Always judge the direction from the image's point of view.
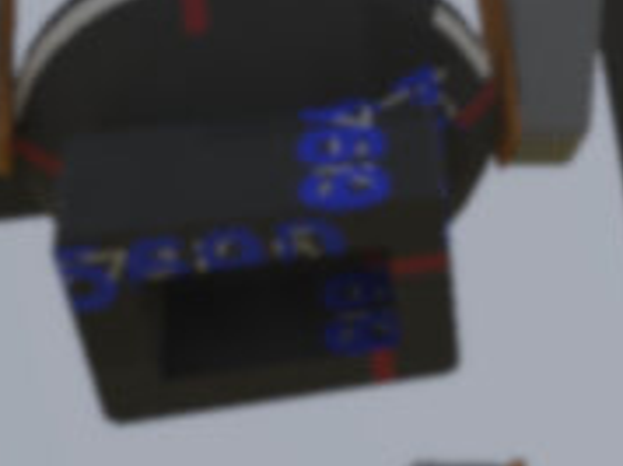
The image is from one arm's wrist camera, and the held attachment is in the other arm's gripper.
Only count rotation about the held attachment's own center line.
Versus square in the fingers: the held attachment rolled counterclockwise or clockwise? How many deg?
11° counterclockwise

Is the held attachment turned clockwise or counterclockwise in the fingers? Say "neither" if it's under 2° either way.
Counterclockwise

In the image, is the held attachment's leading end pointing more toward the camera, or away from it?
Toward
